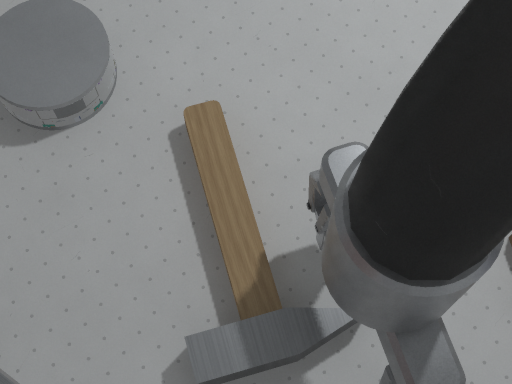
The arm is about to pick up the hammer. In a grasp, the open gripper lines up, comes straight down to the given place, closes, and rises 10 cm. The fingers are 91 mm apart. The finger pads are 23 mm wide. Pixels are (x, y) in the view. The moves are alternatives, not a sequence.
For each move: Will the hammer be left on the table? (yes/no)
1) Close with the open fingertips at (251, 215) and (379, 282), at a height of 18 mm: yes
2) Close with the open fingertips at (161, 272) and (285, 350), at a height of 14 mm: yes
